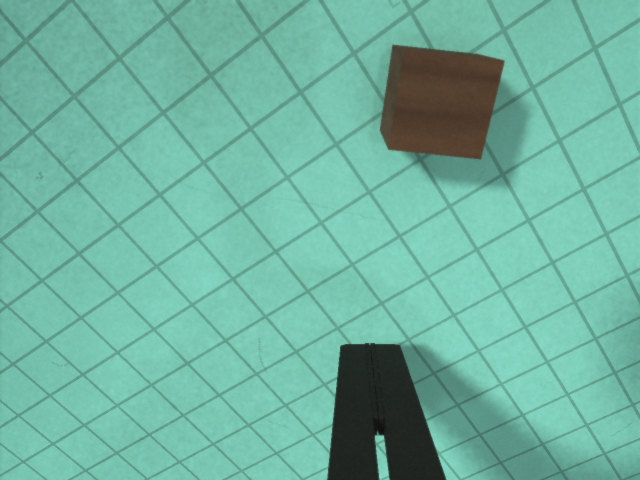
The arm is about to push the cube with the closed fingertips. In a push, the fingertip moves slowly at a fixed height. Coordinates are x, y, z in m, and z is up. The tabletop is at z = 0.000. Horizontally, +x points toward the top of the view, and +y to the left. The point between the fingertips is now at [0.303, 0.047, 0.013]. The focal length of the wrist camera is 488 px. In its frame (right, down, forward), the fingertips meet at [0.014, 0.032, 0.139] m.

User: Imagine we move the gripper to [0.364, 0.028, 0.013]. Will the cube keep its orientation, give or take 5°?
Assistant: No.
